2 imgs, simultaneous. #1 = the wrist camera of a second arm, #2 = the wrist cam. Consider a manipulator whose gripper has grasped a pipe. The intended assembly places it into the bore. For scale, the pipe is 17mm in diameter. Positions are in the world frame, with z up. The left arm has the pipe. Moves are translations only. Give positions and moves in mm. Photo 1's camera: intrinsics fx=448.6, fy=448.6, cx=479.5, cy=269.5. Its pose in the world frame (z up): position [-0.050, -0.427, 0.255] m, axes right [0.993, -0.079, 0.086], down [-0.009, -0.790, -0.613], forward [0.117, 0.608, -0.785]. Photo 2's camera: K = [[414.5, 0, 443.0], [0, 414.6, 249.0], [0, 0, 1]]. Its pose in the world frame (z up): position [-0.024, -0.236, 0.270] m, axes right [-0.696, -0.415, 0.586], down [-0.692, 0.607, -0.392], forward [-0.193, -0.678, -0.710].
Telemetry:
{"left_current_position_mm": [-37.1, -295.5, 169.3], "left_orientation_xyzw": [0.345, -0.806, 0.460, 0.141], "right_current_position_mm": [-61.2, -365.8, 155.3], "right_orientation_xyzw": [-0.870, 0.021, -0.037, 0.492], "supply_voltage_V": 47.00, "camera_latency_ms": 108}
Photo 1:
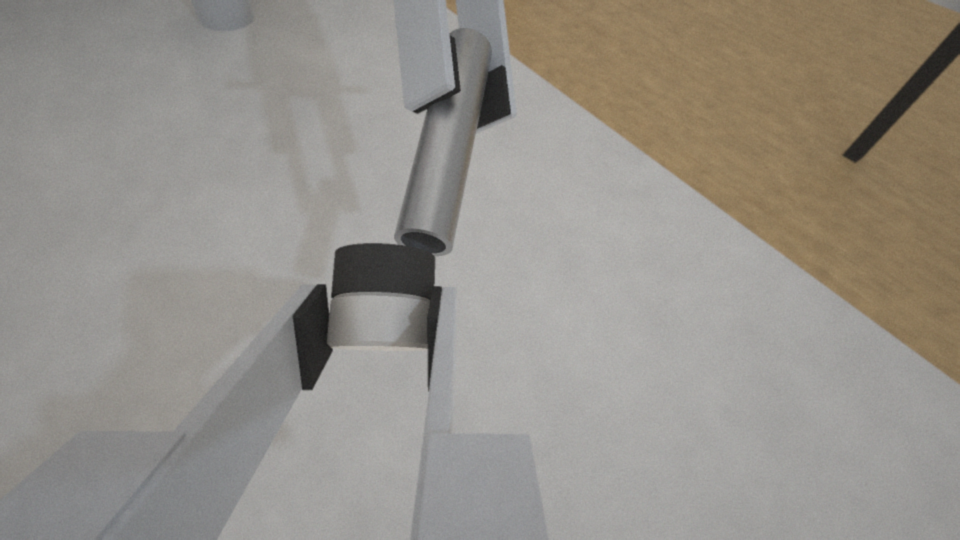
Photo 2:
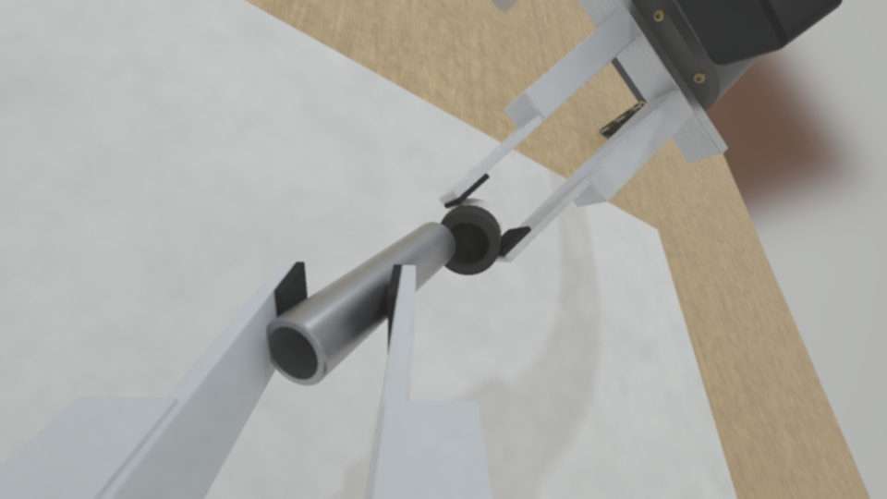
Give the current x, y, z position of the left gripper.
[-37.1, -295.5, 169.3]

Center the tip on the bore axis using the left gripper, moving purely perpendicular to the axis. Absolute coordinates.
[-46.5, -298.0, 175.6]

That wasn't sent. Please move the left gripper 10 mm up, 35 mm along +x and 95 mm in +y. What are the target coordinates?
[-2.1, -200.5, 179.3]
